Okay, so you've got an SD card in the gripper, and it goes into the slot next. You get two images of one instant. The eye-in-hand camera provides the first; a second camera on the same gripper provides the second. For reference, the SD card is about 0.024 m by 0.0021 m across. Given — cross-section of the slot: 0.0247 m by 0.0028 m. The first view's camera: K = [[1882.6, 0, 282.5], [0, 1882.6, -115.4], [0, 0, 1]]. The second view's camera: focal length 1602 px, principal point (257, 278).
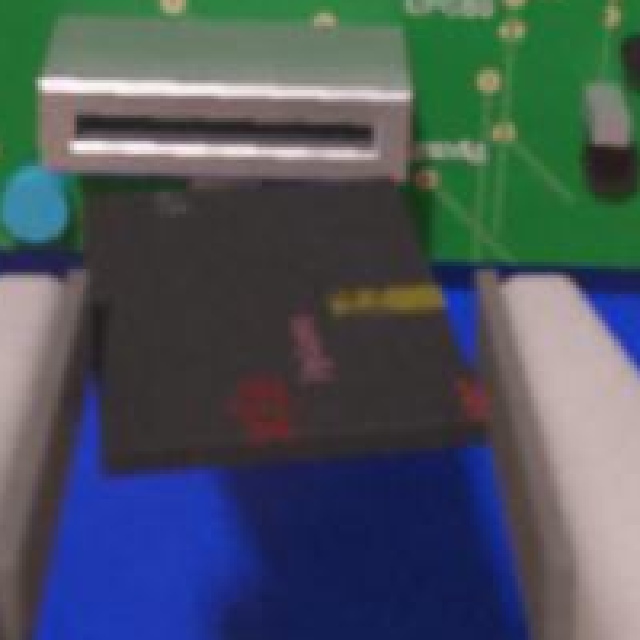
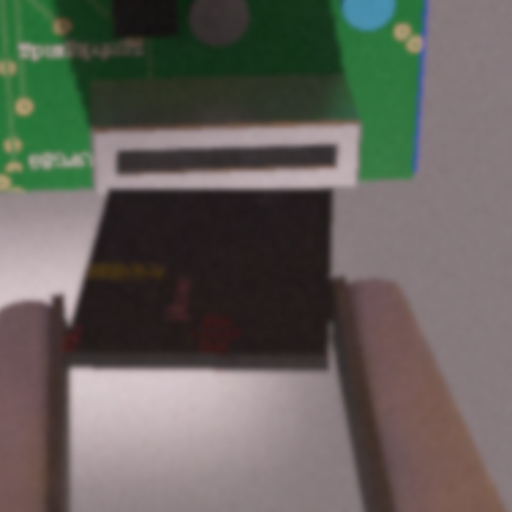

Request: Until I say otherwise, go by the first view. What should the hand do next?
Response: Tilt the SD card's tail end 8 degrees to the left, pivoting on its leading end. Shift the SD card 1.4 mm to the left. Then push it straight in.
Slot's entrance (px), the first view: (224, 134)
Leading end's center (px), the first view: (238, 197)
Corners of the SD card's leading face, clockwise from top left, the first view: (80, 195), (391, 174), (391, 198), (81, 220)
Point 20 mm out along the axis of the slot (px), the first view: (215, 263)
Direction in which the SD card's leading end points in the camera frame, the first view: [-0.14, -0.32, 0.94]
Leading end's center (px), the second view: (220, 195)
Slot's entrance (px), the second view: (227, 159)
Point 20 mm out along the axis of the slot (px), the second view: (241, 245)
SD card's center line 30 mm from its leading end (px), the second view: (196, 350)
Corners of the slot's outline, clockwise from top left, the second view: (116, 151), (336, 144), (335, 167), (117, 173)
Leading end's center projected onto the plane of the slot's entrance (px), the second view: (215, 156)
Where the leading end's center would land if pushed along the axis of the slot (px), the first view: (241, 139)

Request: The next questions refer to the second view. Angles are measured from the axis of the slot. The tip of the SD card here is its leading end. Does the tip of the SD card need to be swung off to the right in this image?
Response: No.

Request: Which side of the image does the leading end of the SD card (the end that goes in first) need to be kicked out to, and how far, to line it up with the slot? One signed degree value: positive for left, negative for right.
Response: 8°
